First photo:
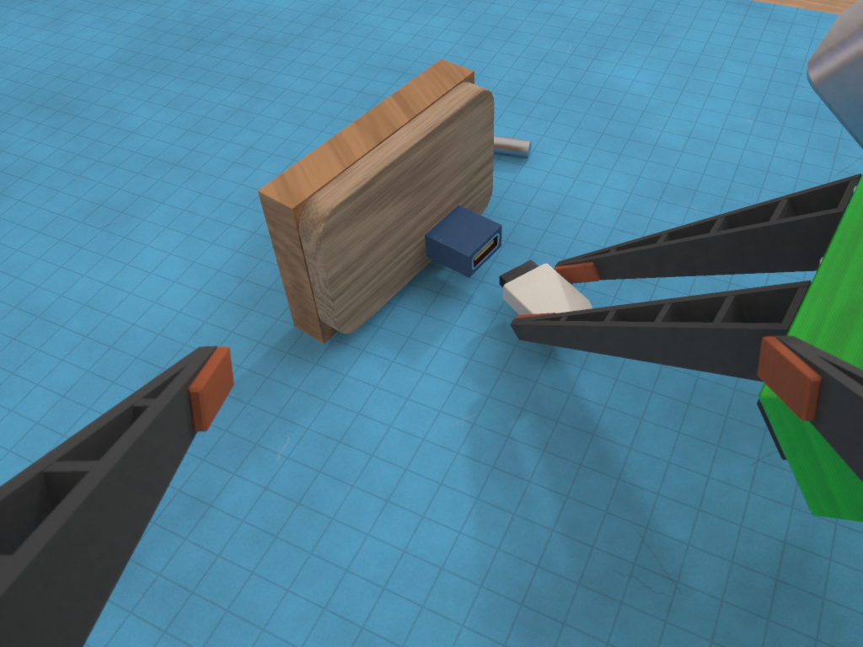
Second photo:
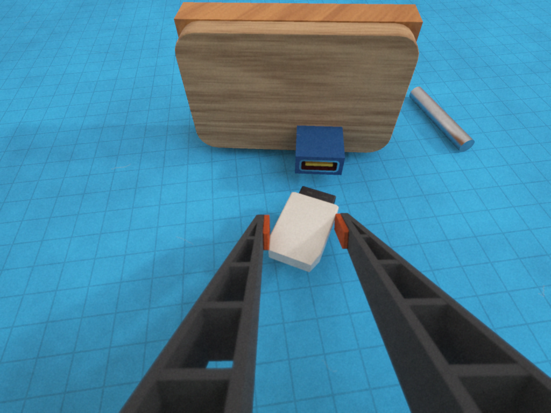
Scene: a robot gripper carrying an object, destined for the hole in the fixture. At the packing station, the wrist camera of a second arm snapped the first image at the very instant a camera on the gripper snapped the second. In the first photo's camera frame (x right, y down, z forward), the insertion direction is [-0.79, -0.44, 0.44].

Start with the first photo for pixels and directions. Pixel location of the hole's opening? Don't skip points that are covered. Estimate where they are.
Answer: [485, 251]

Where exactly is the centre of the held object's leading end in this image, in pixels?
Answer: [515, 271]

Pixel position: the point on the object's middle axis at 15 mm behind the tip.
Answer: [538, 293]

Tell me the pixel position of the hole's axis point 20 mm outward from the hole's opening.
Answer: [526, 271]

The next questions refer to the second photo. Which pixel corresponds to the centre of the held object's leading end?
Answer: [318, 193]

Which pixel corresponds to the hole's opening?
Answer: [319, 166]

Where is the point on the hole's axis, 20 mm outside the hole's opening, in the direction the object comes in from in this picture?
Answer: [319, 198]

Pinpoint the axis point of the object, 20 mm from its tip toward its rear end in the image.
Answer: [304, 226]

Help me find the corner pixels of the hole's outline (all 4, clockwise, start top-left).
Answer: [301, 160], [337, 162], [336, 170], [300, 169]

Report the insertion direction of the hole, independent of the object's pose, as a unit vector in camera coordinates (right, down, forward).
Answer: [0.07, -0.80, 0.60]

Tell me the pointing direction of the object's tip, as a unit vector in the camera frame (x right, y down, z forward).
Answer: [0.39, -0.74, 0.55]

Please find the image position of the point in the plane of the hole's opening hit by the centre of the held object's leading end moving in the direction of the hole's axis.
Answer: [318, 170]

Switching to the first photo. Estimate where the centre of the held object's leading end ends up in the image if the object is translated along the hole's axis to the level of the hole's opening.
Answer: [485, 257]

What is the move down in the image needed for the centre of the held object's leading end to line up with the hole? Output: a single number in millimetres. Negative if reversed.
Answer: -2.3

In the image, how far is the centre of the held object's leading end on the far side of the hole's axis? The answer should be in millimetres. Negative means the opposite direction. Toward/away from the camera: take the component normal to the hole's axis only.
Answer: +2.5

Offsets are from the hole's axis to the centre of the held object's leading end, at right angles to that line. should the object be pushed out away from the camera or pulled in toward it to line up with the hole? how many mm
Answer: pulled in toward the camera, 2.5 mm

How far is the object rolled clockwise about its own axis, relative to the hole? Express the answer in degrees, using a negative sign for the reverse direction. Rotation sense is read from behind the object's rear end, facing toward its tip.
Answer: 0

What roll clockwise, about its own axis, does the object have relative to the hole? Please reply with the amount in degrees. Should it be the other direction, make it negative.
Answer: 0

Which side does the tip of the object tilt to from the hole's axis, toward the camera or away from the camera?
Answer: Away

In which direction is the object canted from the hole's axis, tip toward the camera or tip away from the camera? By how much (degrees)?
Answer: 13° away

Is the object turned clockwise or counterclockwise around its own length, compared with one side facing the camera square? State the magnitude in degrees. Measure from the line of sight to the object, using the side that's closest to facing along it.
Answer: 33° clockwise
